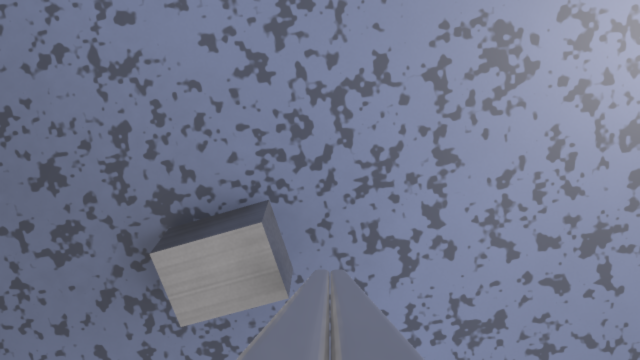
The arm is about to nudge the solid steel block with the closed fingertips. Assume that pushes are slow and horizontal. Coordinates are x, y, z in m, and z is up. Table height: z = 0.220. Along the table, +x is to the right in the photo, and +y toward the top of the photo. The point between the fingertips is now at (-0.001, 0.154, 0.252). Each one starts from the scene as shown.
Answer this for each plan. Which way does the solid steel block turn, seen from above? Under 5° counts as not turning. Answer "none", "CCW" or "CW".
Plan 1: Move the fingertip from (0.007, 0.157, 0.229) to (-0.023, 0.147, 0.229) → CW
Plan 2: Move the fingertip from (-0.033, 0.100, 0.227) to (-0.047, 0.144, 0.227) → CW
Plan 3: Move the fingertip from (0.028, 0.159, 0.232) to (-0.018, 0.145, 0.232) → CW
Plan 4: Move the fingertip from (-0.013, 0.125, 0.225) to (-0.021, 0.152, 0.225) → CCW
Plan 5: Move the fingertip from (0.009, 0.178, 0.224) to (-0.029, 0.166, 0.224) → CCW
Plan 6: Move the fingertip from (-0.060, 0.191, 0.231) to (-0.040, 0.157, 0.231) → CCW
